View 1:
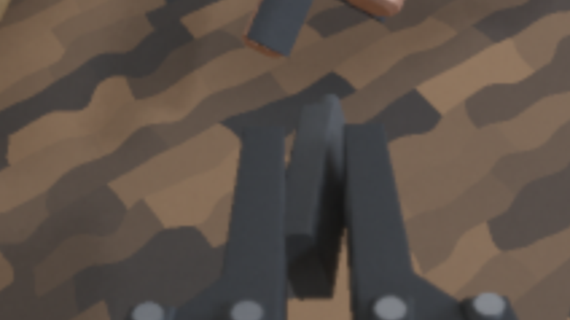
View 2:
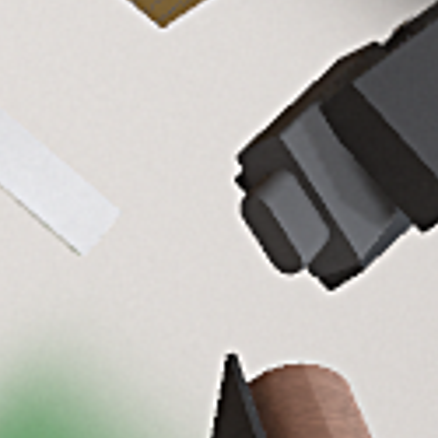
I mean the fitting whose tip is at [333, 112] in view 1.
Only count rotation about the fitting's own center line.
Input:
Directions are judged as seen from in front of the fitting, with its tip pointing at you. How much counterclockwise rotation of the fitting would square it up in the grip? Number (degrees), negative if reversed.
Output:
13
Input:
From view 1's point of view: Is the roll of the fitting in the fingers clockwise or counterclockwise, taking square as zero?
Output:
counterclockwise
